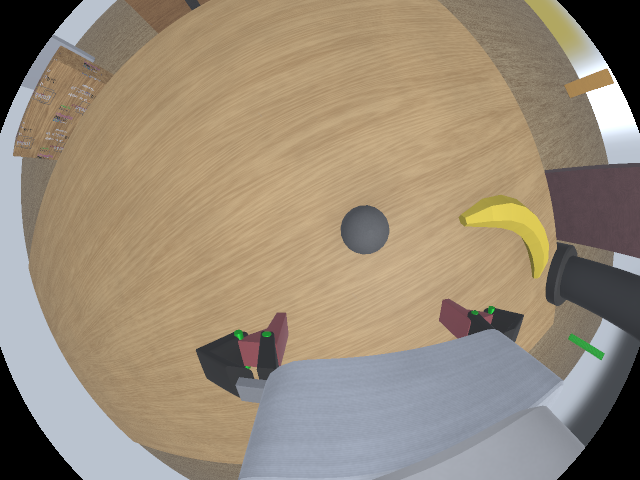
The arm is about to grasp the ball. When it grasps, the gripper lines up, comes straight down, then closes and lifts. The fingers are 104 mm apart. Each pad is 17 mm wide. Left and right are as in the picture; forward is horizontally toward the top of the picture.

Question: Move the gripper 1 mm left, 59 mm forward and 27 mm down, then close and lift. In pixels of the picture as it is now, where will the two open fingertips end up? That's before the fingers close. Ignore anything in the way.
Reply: [288, 226] and [430, 222]

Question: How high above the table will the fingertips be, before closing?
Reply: 8 mm

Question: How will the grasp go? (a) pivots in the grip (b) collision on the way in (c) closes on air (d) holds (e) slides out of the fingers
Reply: d

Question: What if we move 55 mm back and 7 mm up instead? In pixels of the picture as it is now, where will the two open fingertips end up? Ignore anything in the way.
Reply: [291, 389] and [427, 375]

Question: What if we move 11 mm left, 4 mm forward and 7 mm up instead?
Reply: [268, 323] and [433, 311]
